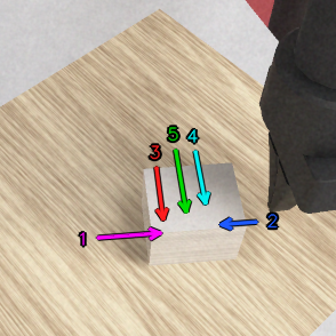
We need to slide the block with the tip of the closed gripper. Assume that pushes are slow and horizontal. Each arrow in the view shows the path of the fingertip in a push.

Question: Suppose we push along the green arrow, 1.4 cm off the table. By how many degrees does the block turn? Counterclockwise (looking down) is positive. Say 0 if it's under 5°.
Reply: 0
